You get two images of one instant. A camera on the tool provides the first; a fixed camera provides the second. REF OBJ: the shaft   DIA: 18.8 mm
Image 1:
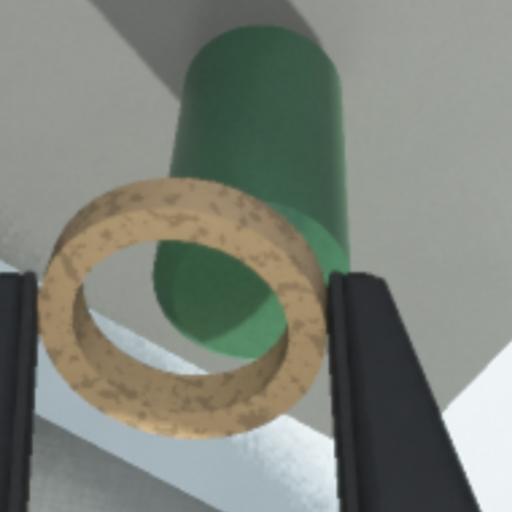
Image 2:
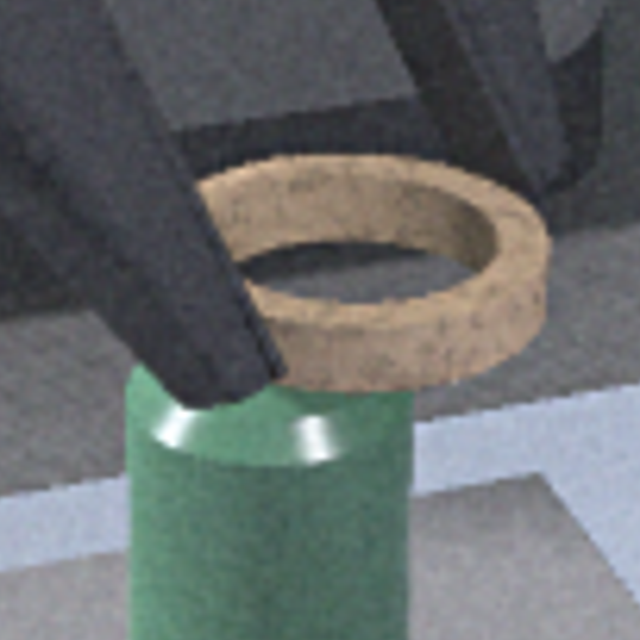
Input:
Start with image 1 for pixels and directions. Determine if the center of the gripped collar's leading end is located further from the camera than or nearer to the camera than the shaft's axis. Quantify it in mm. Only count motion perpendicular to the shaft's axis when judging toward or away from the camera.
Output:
1.8 mm nearer
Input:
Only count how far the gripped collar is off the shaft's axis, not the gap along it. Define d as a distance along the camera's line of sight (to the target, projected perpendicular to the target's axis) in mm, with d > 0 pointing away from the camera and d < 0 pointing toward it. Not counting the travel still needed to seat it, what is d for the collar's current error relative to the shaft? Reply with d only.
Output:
-1.8
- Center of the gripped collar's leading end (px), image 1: (186, 293)
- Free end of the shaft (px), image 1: (250, 296)
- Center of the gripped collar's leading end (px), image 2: (351, 303)
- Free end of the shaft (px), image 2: (269, 364)
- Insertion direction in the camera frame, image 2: [-0.01, 0.92, 0.40]
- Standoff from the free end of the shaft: 2.8 mm
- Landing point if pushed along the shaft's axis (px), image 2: (350, 340)
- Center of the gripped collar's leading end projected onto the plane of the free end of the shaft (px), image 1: (188, 274)
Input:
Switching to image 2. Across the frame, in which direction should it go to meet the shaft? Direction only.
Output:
left
